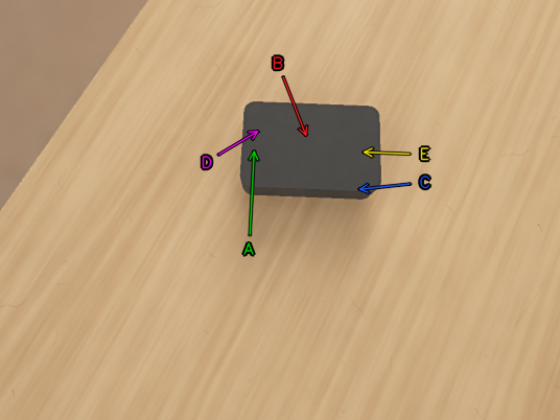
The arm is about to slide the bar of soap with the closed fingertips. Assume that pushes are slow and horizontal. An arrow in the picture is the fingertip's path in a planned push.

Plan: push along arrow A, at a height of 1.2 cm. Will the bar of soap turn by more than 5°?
Yes
